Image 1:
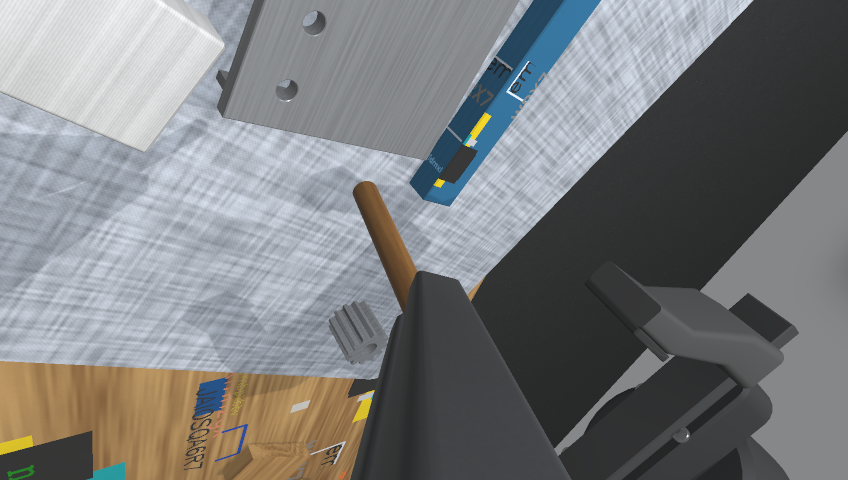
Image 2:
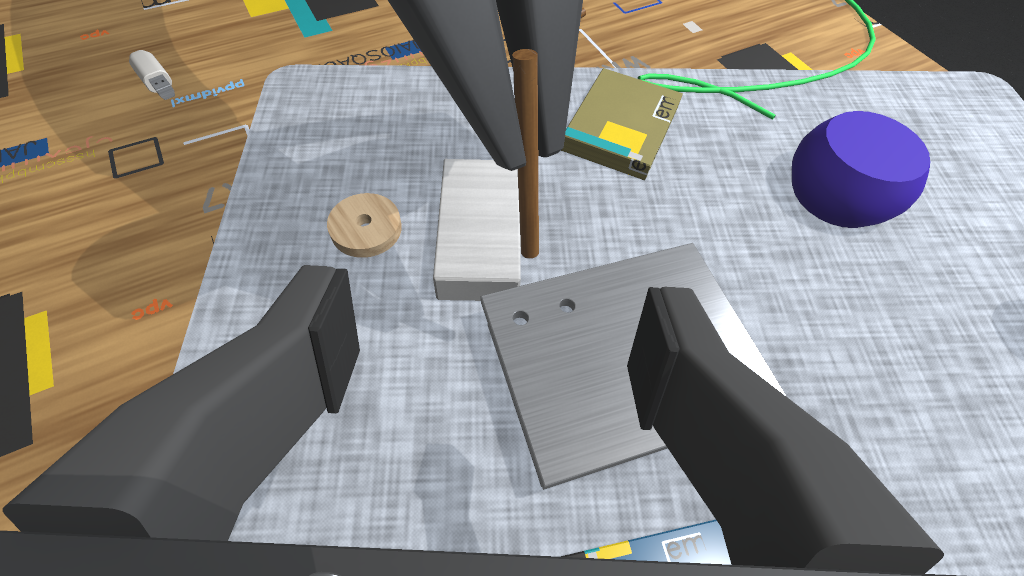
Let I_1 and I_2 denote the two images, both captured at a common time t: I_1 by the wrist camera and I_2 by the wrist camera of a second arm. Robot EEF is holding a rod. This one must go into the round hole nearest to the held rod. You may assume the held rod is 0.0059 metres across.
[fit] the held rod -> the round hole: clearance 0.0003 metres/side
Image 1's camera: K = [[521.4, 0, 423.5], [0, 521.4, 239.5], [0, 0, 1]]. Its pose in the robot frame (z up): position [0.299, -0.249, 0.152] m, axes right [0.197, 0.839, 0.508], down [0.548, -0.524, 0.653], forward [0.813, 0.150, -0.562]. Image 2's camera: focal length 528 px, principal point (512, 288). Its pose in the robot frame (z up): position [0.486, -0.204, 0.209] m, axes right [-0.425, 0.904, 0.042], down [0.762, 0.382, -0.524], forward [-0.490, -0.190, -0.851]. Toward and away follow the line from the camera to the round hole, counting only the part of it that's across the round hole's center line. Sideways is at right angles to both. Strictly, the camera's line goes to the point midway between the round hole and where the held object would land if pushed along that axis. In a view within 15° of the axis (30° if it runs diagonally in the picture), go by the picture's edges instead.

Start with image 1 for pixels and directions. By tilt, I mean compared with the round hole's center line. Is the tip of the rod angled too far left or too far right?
Too far right
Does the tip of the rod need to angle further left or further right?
Further left
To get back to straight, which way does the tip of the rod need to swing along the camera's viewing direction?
Toward the camera
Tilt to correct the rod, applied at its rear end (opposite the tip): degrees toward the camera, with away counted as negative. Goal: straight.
-9°
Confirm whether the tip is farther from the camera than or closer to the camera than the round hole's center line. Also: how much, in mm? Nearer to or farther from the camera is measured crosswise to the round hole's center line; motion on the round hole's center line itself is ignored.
farther, 1 mm
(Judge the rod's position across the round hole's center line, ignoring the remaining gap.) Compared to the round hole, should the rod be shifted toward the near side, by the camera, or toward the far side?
Toward the near side, 1 mm.
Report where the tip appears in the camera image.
(364, 191)
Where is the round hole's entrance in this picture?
(287, 90)
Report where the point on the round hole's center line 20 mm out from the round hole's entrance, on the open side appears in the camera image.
(314, 128)
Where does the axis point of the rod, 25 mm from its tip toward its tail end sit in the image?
(397, 263)
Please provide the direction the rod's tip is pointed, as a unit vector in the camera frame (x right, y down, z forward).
[-0.34, -0.65, 0.68]
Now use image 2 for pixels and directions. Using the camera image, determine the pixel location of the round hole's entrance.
(520, 317)
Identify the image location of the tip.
(530, 252)
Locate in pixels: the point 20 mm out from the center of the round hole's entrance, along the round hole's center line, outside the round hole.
(523, 292)
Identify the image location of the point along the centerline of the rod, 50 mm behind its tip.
(526, 112)
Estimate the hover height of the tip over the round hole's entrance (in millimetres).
47 mm
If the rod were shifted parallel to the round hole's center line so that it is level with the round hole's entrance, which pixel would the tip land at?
(521, 320)
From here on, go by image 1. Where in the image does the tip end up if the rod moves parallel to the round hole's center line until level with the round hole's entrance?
(291, 92)
